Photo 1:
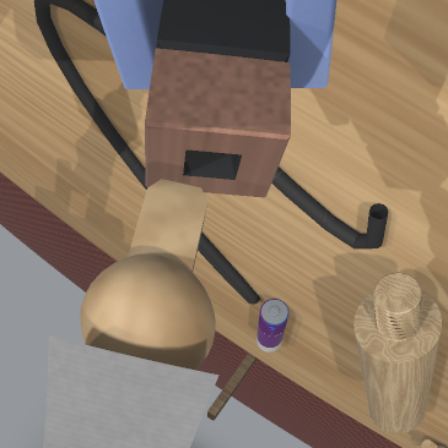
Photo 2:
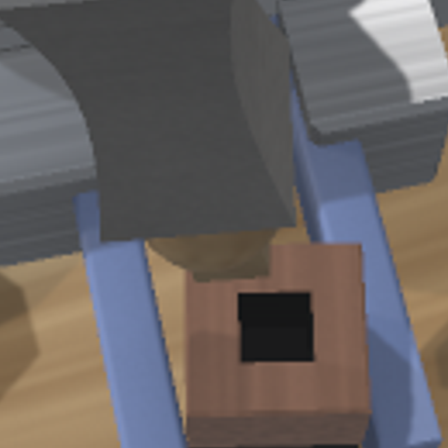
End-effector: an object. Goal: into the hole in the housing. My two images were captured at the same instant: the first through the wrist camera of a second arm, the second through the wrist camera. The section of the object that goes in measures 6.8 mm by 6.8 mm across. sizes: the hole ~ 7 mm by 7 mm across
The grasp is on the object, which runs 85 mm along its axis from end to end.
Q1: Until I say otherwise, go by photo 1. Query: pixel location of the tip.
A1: (180, 193)

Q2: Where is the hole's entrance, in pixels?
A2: (211, 165)

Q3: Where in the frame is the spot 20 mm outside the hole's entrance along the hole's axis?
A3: (203, 318)

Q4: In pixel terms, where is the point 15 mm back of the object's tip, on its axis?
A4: (150, 313)

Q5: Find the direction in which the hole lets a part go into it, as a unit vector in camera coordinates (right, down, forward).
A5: [0.00, -0.88, 0.47]

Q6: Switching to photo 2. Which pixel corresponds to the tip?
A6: (235, 256)

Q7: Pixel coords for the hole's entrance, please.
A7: (276, 326)

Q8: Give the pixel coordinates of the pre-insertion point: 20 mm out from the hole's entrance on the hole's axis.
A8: (283, 247)

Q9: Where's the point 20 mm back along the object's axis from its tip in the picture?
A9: (200, 150)

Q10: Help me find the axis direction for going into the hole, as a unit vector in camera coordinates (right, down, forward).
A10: [0.02, 0.49, 0.87]

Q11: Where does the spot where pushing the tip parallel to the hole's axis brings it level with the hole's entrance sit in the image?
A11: (235, 281)

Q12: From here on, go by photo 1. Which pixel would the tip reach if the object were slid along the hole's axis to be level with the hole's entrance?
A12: (184, 144)

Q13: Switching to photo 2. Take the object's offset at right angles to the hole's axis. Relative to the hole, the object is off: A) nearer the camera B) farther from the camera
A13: B

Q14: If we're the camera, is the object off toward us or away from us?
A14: away from us

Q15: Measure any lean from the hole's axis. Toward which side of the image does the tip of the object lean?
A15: Right

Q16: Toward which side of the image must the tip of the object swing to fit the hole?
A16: Left

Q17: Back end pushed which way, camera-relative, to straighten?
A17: Toward the camera.

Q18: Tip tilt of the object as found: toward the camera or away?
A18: As found, the tip is tilted 3.5° toward the camera.

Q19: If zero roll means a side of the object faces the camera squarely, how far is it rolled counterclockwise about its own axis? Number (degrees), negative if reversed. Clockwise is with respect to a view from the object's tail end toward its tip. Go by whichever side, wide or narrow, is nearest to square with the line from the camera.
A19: -15.6

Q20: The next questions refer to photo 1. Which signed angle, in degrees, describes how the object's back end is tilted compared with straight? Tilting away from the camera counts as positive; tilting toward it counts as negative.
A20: -4.5°
